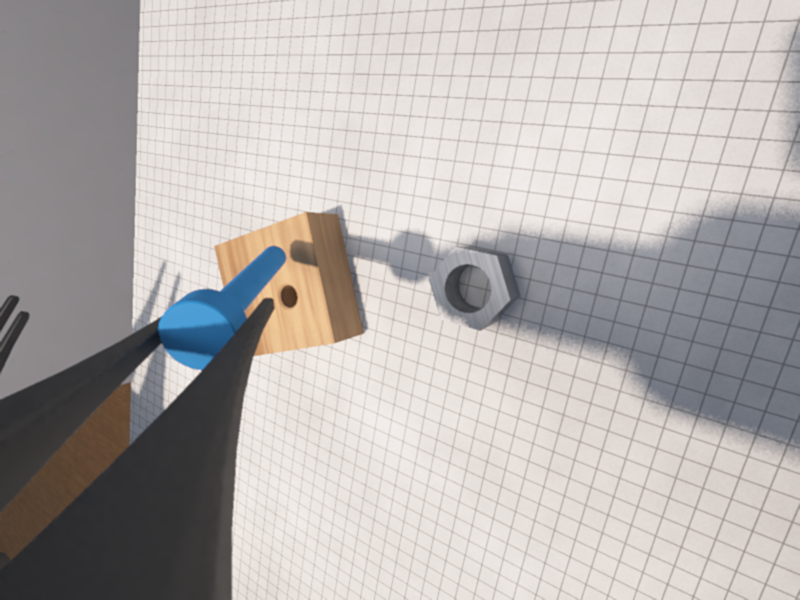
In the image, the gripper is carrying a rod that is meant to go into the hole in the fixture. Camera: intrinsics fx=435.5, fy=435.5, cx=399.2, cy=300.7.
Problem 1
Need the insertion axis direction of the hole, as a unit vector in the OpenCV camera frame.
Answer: [0.49, -0.12, 0.86]

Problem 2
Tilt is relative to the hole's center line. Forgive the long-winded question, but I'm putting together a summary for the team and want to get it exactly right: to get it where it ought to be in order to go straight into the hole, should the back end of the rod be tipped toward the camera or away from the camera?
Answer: Away

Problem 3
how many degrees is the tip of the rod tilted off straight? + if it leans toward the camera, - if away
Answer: -28°

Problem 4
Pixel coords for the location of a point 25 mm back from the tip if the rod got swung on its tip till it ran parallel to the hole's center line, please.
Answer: (230, 258)

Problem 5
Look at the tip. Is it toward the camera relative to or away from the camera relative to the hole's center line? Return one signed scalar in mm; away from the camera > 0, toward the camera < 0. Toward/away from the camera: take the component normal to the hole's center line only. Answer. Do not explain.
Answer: -7.9

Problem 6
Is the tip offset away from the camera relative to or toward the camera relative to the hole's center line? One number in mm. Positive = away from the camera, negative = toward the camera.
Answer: -7.9

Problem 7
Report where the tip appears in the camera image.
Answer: (274, 256)

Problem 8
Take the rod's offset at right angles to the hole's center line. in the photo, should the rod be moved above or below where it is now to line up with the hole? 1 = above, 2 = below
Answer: 2

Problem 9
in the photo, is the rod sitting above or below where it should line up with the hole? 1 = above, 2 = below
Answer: 1

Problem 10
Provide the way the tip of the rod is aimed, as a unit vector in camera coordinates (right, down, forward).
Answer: [0.00, -0.37, 0.93]

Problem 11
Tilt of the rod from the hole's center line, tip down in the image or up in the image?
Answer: up

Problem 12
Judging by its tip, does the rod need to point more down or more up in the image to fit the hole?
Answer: down

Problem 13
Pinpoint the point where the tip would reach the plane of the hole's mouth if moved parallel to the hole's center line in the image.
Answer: (294, 255)

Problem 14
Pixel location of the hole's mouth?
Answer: (287, 296)

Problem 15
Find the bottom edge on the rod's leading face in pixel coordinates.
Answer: (277, 267)

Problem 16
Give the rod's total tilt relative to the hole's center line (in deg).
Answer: 32
